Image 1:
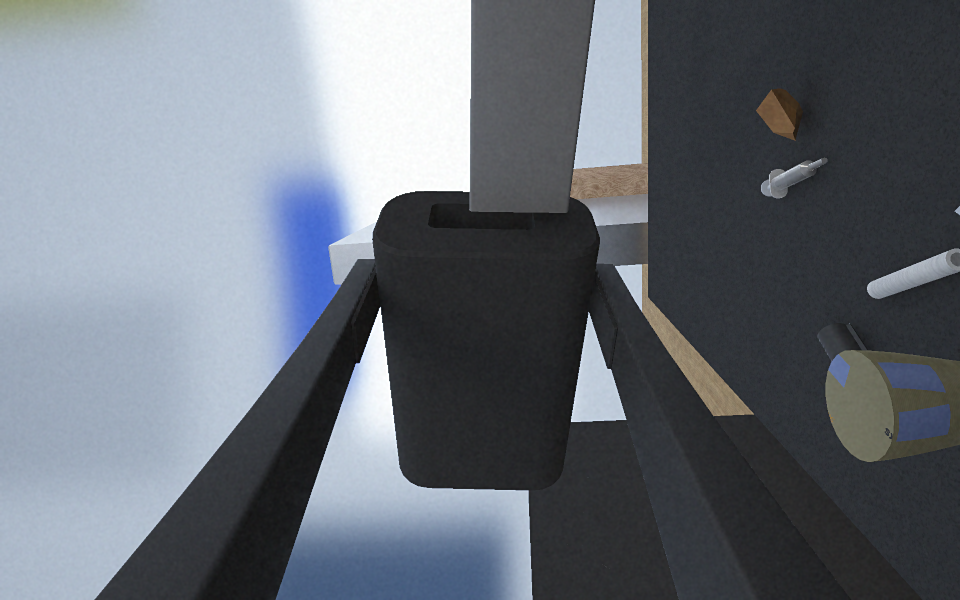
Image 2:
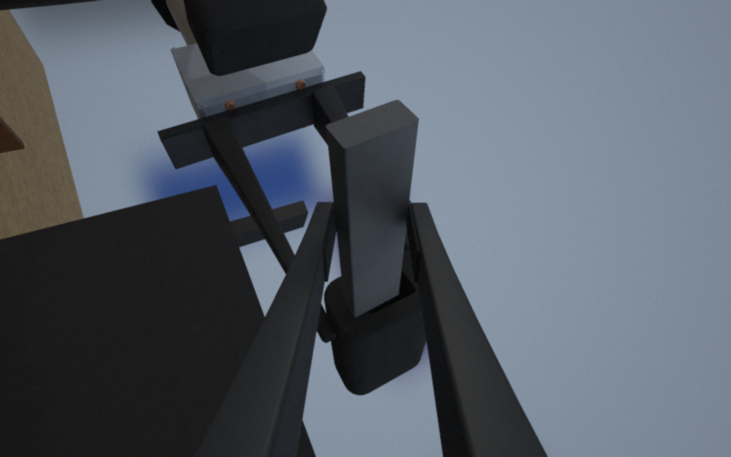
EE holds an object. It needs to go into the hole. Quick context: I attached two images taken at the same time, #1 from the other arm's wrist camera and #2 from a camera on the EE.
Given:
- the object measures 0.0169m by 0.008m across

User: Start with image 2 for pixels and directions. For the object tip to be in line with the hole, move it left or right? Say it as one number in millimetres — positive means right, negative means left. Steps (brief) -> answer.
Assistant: Tip at (371,296), hole at (386,291)
Gap along the axis ≈ 2.7 mm
Pushed straight in, it lands at (371,300)
Its miss has a component of 15.1 px left
Scale that way ≈ 2.97 px/mm
Offset = 15.1 / 2.97 = 5.1 mm
=> 5.1

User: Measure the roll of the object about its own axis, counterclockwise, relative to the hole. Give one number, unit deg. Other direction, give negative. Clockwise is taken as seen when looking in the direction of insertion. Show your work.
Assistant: Across its tip, its midline runs from (348,308) to (392,285)
Matched to the hole, that would run from (348,307) to (393,285)
So it's rolled about 2° counterclockwise
=> 2

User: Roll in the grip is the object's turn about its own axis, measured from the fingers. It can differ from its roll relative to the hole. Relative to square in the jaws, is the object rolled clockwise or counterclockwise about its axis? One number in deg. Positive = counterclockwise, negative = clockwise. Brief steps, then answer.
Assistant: Across its tip, its midline runs from (348,308) to (392,285)
Square in the fingers, that would run from (345,296) to (396,296)
So it's rolled about 31° counterclockwise
=> 31
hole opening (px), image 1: (481,216)
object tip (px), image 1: (517,201)
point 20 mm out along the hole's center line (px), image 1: (483,100)
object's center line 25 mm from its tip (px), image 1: (527,47)
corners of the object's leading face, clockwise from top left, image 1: (469,191), (562,192), (568,213), (469,211)
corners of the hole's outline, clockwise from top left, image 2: (355,292), (402,270), (417,291), (369,315)
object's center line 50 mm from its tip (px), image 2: (372,192)
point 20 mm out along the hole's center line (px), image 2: (389,259)
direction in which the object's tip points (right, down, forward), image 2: [0.01, 0.62, 0.79]
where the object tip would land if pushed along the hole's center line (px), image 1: (516,216)

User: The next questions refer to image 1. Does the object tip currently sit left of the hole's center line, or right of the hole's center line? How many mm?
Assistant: right, 6.2 mm

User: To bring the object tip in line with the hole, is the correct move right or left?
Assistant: left
